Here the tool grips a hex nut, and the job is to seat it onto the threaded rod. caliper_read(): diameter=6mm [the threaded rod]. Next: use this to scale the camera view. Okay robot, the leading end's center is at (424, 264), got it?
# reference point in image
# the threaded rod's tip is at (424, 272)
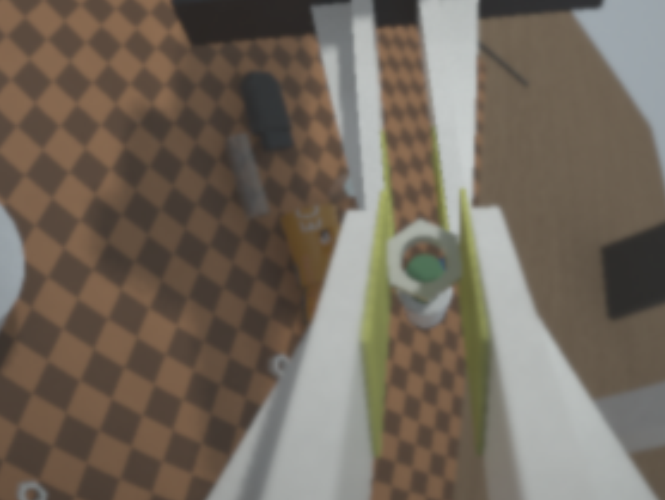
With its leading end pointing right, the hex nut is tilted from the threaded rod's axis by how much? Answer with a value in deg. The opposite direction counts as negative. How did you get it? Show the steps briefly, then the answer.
Leading end at (424, 264)
10 mm back along its center line: (424, 252)
If it were straight, that would be at (424, 252)
The difference has a component of 0.0 px left
At about 8.07 px/mm, that's 0.0 / 8.07 = 0.0 mm
Its rear end leans asin(0.0 / 10) = 0° that way
=> 0
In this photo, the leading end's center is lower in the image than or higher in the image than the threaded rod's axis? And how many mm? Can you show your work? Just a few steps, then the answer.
Leading end at (424, 264), threaded rod at (424, 272)
Gap along the axis ≈ 7.7 mm
Pushed straight on, it lands at (424, 272)
Its miss has a component of 0.0 px up in the image
Scale that way ≈ 6.31 px/mm
Offset = 0.0 / 6.31 = 0.0 mm
=> 0.0 mm
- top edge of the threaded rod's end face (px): (424, 254)
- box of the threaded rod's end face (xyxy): [405, 254, 443, 290]
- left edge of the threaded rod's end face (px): (405, 272)
